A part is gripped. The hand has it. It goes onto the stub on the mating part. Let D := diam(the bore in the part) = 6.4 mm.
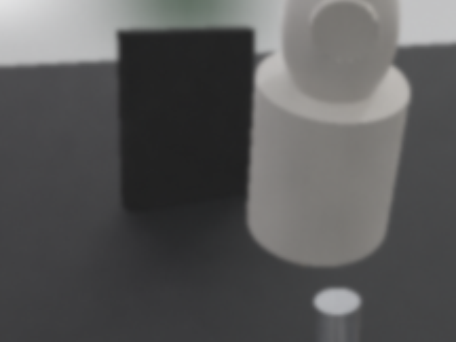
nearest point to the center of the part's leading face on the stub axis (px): (338, 225)

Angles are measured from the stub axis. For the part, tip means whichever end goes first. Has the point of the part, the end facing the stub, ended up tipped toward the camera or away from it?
Away from it

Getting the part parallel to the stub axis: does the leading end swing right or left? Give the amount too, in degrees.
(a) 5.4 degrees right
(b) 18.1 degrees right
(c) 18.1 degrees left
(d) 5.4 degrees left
a
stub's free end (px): (337, 301)
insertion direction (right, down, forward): [-0.05, 0.89, 0.45]
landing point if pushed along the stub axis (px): (317, 298)
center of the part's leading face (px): (317, 222)
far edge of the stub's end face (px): (337, 288)
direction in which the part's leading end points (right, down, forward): [-0.16, 0.80, 0.58]

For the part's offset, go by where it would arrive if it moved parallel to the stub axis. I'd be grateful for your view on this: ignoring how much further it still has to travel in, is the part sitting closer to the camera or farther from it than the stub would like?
farther

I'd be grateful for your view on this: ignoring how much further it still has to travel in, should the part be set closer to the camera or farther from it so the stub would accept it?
closer
